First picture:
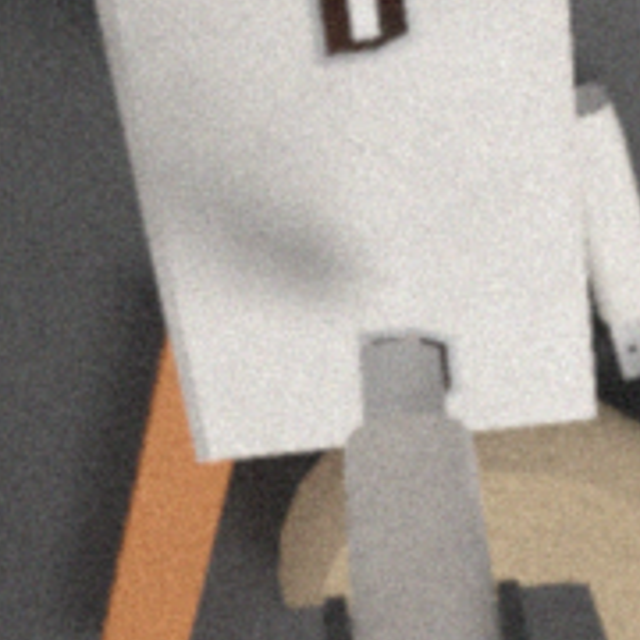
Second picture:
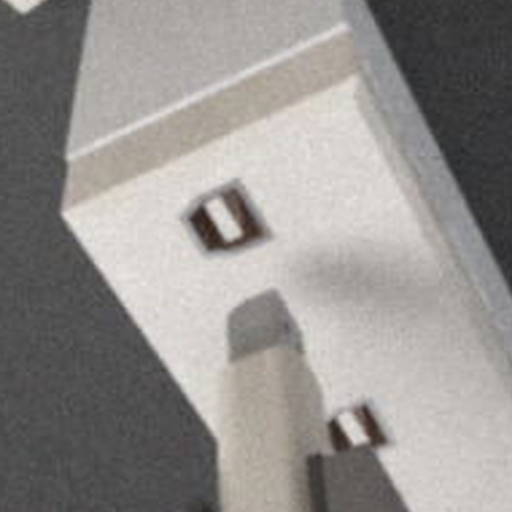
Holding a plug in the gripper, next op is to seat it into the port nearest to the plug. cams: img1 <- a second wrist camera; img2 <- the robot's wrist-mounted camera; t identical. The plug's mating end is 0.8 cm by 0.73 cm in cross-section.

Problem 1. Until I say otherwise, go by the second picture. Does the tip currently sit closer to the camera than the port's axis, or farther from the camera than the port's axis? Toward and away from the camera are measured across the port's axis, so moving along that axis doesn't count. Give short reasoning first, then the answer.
The second picture: tip at (262, 320), port at (223, 223)
The first picture: tip at (401, 373), port at (411, 370)
Let g be the gap along the axis, d the offset away from the second picture's camera, and s the offset to the right in the second picture
s ≈ 3.9 mm
In the second picture it looks 12.2 mm out along the axis: 0.54 g + 0.84 d - 0.02 s = 12.2
In the first picture it looks 0.3 mm out along the axis: 0.6 g - 0.74 d - 0.3 s = 0.3
Solving: g = 11.4 mm, d = 7.3 mm
So: farther
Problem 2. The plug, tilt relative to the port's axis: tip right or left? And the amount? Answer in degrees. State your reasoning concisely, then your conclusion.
Tip at (262, 320)
30 mm back along its center line: (279, 502)
If it were straight, that would be at (279, 502)
The difference has a component of 0.0 px left
At about 9.88 px/mm, that's 0.0 / 9.88 = 0.0 mm
Its back end leans asin(0.0 / 30) = 0° that way
So: 0°
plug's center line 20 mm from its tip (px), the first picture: (415, 522)
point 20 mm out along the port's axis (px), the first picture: (425, 504)
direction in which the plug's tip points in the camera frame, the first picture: [0.00, -0.47, 0.88]
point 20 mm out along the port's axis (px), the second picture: (229, 318)
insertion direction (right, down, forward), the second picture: [0.00, -0.47, 0.88]
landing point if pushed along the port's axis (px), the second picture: (257, 267)
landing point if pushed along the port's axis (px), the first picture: (395, 304)
